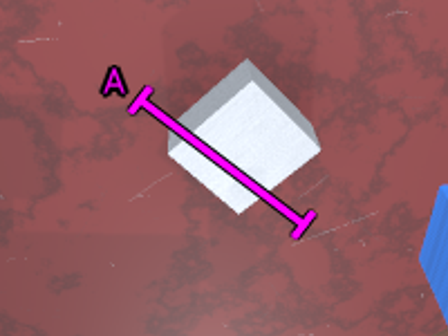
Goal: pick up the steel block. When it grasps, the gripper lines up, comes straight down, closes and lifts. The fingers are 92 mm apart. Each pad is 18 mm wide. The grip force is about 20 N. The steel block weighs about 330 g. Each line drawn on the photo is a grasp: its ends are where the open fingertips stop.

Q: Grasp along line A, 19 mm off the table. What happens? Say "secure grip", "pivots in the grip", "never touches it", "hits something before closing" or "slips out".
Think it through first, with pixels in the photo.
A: Open fingertips: (140, 100) and (303, 224)
Way in: clear.
The fingers overlap it by 4 mm from their tips.
Width at the pads: 42 mm
Once gripped, the pads press on it head-on.
Weight: about 330 g
Center of mass: (243, 137), 11 mm horizontally from the middle of where it's gripped
The pads can hold that.
Answer: secure grip
